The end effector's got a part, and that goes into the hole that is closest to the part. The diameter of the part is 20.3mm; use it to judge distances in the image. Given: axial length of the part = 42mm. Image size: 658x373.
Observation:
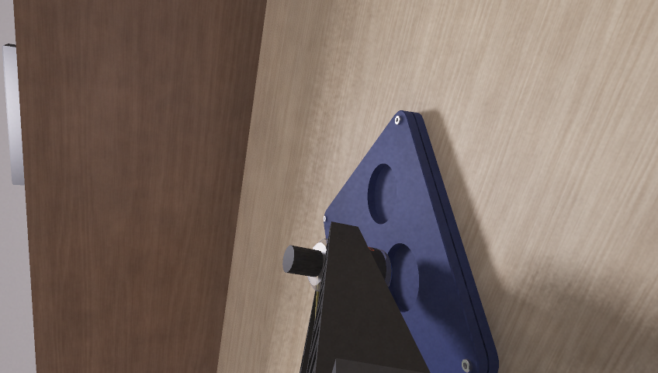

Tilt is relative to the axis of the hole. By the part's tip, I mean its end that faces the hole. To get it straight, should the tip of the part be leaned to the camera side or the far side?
Lean it 7.3° to the camera side.
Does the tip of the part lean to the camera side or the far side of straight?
It leans to the far side, by 7.3°.
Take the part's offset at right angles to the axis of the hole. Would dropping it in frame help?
Yes
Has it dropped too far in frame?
No
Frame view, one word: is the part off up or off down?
up
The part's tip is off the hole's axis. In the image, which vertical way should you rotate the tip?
Up
